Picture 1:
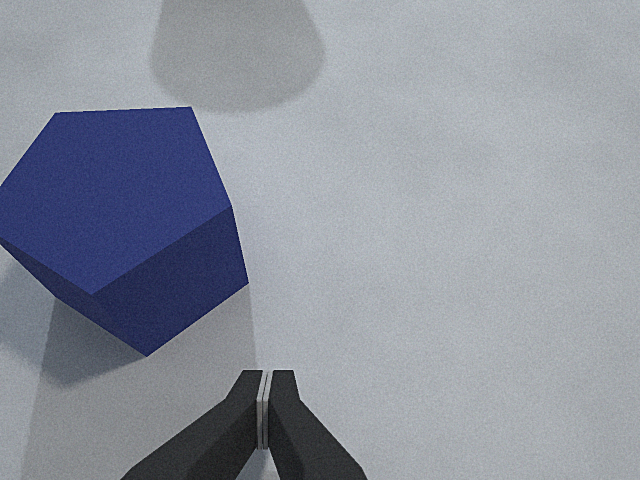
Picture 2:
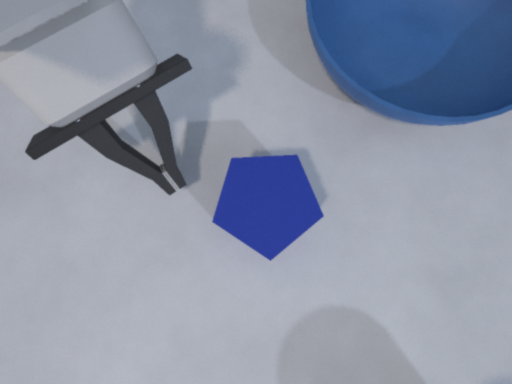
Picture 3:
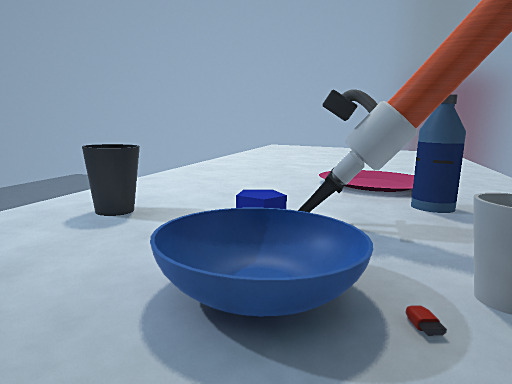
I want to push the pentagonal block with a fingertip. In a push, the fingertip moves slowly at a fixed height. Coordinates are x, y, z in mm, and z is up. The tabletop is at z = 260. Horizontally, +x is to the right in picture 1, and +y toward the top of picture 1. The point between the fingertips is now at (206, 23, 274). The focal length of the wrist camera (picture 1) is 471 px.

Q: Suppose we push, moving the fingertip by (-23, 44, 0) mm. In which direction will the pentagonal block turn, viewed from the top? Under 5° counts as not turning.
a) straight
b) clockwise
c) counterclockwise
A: c

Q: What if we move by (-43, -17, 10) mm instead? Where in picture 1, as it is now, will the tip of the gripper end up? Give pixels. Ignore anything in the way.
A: (70, 456)

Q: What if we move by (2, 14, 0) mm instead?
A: (279, 341)
